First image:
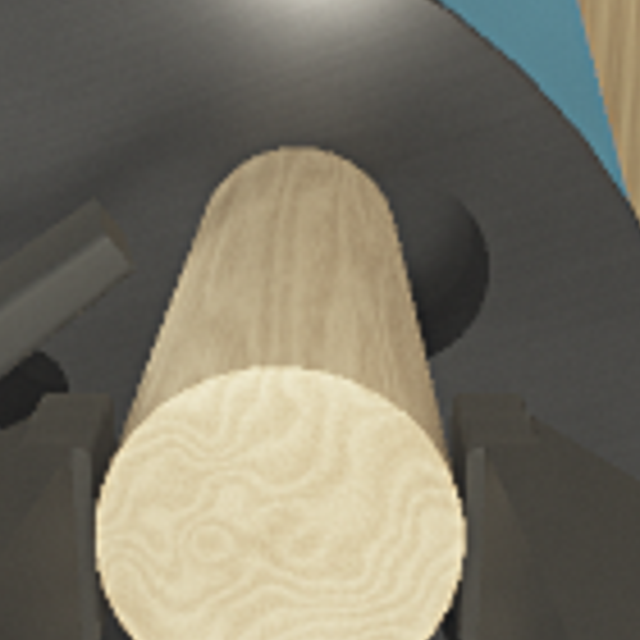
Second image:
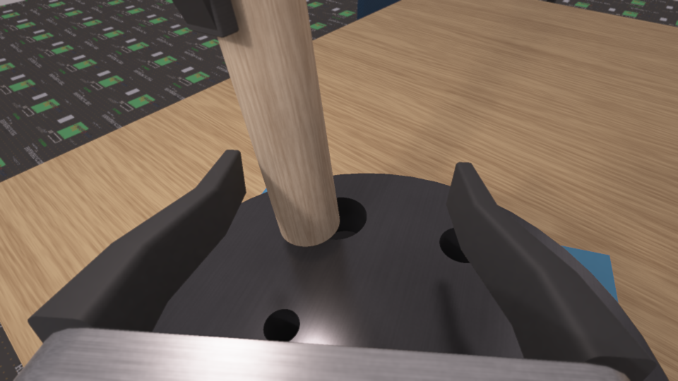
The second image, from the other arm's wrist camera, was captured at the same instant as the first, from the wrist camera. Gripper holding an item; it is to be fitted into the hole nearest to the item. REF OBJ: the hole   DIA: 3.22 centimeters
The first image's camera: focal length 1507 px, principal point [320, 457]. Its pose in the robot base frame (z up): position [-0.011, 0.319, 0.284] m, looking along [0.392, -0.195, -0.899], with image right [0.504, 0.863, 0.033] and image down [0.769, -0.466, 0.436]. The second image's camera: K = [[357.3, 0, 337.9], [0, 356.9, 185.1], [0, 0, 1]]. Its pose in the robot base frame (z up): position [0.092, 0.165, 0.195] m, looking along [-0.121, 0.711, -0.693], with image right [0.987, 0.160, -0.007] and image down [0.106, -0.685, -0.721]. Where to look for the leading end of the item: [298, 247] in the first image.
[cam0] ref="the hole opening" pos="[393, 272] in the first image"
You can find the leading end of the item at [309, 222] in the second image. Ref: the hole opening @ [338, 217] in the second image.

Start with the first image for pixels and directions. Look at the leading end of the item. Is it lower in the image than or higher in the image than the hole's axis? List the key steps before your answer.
Tip at [298, 247], hole at [393, 272]
Gap along the axis ≈ 6.4 mm
Pushed straight in, it lands at [298, 239]
Its miss has a component of 33.6 px toward the top of the picture
Scale that way ≈ 5.92 px/mm
Offset = 33.6 / 5.92 = 5.7 mm
=> Higher
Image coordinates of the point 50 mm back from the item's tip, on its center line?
[293, 328]
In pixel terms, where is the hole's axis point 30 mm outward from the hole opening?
[402, 319]
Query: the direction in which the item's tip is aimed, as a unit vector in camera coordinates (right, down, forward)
[0.00, -0.34, 0.94]
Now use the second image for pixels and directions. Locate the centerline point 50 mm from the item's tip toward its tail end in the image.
[291, 145]
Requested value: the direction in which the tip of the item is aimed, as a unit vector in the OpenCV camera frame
[0.11, 0.74, 0.66]
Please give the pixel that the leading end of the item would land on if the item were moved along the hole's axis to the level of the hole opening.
[311, 230]
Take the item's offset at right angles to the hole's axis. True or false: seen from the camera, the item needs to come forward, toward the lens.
False
